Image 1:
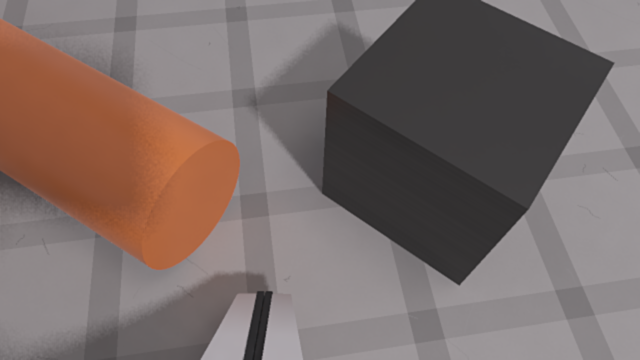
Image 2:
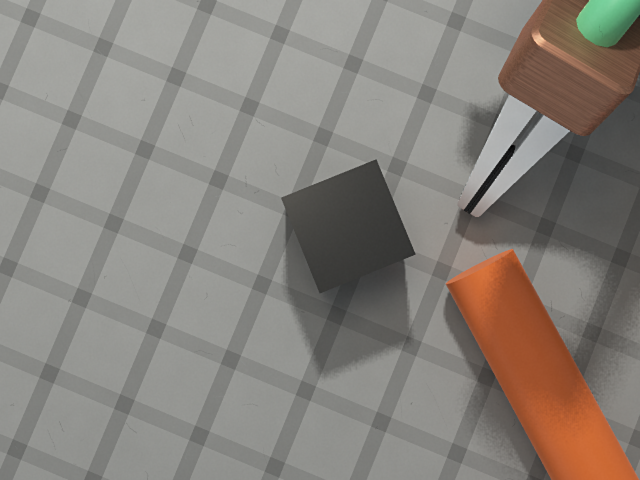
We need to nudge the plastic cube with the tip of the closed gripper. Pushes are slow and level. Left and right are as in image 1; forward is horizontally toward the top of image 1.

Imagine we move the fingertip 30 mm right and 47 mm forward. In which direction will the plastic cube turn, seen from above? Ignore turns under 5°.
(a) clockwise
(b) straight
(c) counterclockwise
a
